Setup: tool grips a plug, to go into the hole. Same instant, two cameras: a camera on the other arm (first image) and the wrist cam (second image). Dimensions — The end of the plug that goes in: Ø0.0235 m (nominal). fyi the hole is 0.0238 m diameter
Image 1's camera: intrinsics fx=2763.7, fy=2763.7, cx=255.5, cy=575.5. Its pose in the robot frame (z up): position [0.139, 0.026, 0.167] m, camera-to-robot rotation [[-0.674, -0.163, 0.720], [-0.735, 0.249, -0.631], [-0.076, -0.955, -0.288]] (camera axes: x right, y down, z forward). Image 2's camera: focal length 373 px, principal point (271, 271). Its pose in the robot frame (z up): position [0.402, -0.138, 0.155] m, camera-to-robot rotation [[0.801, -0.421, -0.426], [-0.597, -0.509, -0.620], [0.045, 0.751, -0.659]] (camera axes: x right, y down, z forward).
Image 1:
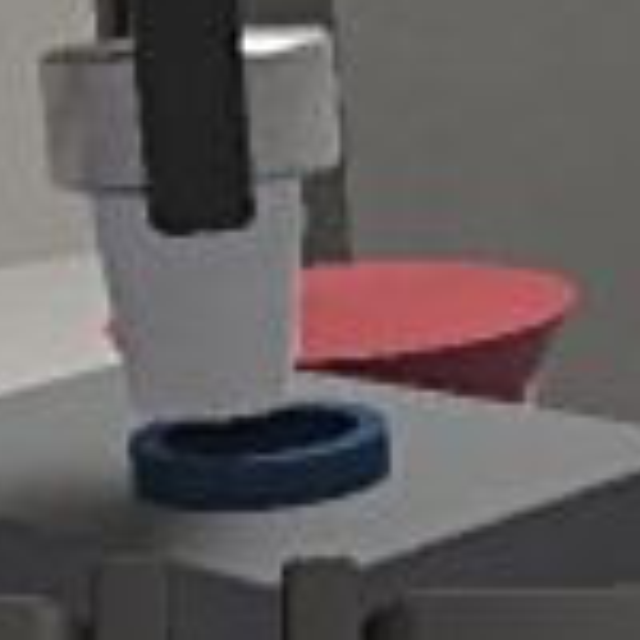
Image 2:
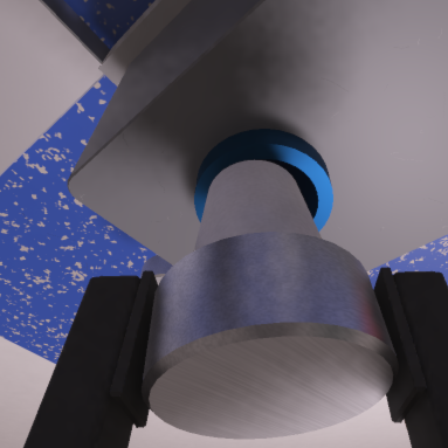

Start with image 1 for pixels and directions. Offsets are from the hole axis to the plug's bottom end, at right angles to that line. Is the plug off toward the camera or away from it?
toward

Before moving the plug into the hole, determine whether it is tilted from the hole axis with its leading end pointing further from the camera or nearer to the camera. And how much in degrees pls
3° nearer

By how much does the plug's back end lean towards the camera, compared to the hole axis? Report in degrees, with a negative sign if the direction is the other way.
-3

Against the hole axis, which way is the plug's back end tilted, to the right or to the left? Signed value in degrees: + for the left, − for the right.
0

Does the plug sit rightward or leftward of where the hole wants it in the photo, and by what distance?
Leftward, 5 mm

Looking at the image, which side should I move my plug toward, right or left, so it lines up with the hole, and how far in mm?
Right, 5 mm

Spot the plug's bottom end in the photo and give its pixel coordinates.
(213, 404)

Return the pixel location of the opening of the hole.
(258, 430)

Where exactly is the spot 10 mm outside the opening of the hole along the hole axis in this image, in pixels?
(251, 345)

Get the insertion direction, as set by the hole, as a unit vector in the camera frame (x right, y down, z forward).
[0.08, 0.95, 0.29]

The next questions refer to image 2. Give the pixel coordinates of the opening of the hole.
(264, 206)

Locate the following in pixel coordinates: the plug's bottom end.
(253, 200)

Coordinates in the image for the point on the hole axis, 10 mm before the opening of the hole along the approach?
(265, 238)

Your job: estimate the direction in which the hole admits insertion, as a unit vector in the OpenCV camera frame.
[-0.04, -0.75, 0.66]

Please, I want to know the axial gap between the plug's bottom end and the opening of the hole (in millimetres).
4

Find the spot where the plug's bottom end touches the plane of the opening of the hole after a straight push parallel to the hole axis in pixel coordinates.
(253, 188)

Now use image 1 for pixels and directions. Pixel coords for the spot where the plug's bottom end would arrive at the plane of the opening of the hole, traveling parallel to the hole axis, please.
(216, 438)

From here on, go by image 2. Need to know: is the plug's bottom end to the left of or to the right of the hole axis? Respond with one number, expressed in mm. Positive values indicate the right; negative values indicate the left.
-2

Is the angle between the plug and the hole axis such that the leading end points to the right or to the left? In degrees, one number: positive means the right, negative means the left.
-3

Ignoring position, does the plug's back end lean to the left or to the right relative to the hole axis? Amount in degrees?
3° right
